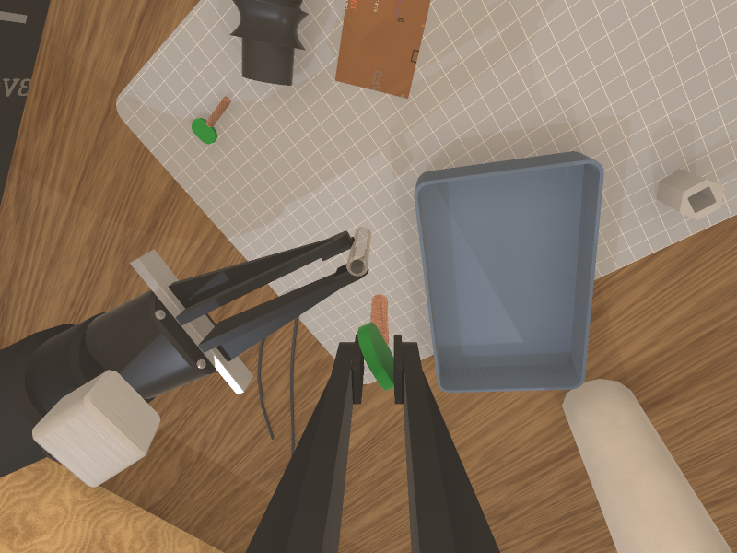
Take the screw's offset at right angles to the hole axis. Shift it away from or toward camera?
Toward

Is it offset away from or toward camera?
Away

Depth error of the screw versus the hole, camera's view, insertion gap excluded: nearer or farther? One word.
farther

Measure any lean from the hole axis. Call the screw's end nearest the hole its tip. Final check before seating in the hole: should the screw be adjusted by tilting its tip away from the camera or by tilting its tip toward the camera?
It should be adjusted by tilting its tip 2° away from the camera.

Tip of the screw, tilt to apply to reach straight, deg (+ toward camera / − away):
-2°

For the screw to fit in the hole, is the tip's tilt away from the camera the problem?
No

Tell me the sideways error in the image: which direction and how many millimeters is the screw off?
Right, 10.2 mm
